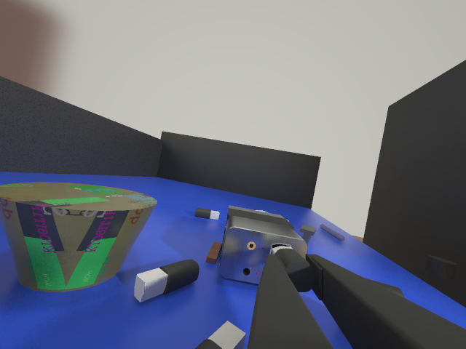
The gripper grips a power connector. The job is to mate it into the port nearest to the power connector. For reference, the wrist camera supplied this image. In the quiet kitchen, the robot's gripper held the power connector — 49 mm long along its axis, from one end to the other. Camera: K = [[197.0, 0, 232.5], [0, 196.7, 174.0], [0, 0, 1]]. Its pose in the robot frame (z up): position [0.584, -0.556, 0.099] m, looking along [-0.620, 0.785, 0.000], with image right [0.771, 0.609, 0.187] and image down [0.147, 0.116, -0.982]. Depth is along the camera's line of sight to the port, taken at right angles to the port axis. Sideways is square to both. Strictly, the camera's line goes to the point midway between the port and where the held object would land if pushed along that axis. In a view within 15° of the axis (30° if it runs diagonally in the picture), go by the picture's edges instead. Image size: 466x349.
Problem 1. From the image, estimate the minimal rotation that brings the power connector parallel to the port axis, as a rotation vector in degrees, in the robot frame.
[5, 4, 3]
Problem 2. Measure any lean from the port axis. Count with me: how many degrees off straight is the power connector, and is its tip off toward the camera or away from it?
7 degrees, away from the camera.
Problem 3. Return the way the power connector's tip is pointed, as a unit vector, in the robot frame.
[-0.58, 0.81, -0.12]
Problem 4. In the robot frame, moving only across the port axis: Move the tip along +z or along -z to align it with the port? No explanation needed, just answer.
-z
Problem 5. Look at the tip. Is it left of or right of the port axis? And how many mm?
0 mm
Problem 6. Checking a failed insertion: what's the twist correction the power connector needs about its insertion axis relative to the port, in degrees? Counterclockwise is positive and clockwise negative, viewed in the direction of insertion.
-11°
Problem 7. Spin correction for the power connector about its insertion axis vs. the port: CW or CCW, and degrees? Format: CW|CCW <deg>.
CW 11
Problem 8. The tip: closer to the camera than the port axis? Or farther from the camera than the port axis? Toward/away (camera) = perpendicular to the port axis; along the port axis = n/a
Closer
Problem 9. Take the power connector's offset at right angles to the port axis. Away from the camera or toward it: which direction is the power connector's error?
Toward the camera.
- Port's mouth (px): (279, 251)
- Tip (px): (281, 253)
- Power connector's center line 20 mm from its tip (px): (287, 261)
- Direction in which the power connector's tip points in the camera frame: [0.02, 0.12, 0.99]
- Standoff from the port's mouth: 13 mm
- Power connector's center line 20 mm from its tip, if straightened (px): (287, 265)
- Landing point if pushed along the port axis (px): (277, 248)
